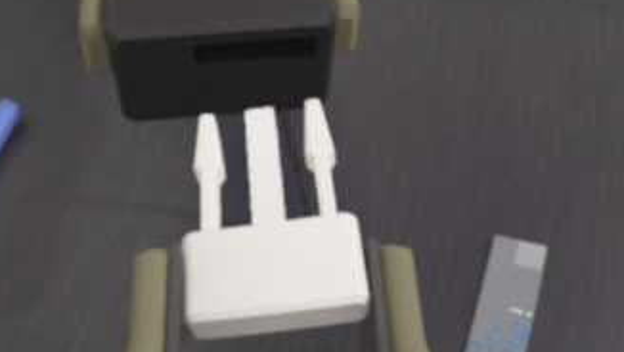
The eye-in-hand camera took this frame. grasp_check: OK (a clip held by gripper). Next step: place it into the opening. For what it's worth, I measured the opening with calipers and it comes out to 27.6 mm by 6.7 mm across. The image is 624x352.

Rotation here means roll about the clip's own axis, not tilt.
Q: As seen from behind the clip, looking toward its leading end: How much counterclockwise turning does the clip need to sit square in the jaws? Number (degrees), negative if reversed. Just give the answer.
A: -9

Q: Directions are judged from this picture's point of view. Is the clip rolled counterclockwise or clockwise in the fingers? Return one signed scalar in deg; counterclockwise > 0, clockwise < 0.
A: 9
